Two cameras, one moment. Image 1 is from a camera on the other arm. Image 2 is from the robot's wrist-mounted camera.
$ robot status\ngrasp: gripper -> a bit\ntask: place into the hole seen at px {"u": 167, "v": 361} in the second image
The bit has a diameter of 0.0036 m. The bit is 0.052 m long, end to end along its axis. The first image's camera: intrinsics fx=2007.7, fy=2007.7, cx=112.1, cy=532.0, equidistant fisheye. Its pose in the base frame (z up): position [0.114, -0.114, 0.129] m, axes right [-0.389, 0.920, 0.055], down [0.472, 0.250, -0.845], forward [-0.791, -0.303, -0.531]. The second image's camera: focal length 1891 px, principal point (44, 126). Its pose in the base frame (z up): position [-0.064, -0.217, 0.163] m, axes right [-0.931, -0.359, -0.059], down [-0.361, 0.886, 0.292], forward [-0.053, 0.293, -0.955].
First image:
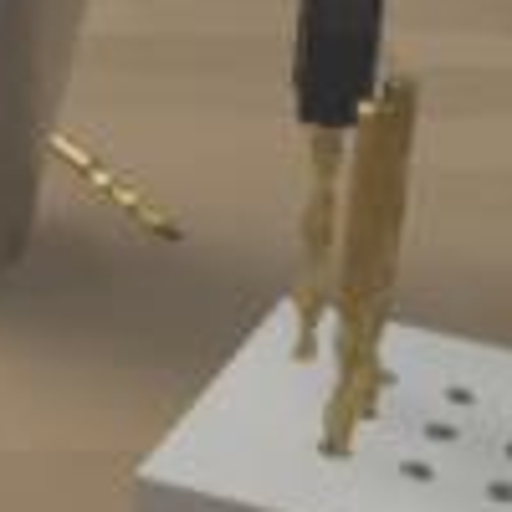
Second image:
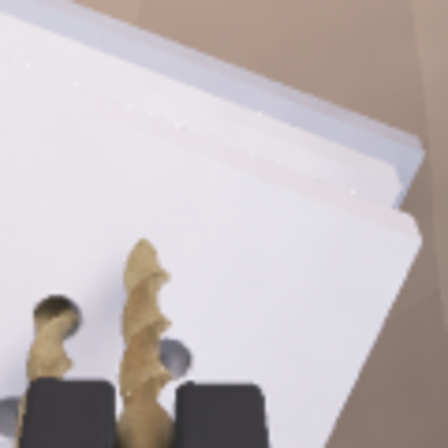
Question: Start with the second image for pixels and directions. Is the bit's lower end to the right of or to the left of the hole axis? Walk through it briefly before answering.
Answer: Leading end at (147, 259), hole at (167, 361)
Gap along the axis ≈ 2.6 mm
Pushed straight in, it lands at (148, 247)
Its miss has a component of 19.7 px left
Scale that way ≈ 12.64 px/mm
Offset = 19.7 / 12.64 = 1.6 mm
So: Left
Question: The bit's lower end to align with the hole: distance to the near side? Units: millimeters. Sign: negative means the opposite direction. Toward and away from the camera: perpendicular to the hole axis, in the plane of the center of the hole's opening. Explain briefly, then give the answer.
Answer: The second image: leading end at (147, 259), hole at (167, 361)
The first image: leading end at (303, 357), hole at (384, 376)
Let g be the gap along the axis, d the offset away from the second image's camera, and s the offset to the right in the second image
s ≈ -1.6 mm
In the second image it looks -7.9 mm out along the axis: 0.41 g + 0.91 d + 0.01 s = -7.9
In the first image it looks 0.9 mm out along the axis: 0.89 g + 0.07 d + 0.45 s = 0.9
Solving: g = 2.6 mm, d = -9.8 mm
So: -9.8
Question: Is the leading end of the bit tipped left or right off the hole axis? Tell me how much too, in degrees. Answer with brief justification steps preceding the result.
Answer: Leading end at (147, 259)
30 mm back along its center line: (144, 432)
If it were straight, that would be at (144, 432)
The difference has a component of 0.0 px left
At about 16.14 px/mm, that's 0.0 / 16.14 = 0.0 mm
Its tail end leans asin(0.0 / 30) = 0° that way
So: 0 degrees
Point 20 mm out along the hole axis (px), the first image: (405, 218)
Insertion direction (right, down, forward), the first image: [-0.06, 0.85, 0.53]
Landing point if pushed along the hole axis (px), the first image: (301, 377)
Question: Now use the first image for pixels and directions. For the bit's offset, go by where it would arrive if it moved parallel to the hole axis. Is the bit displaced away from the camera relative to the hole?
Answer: No
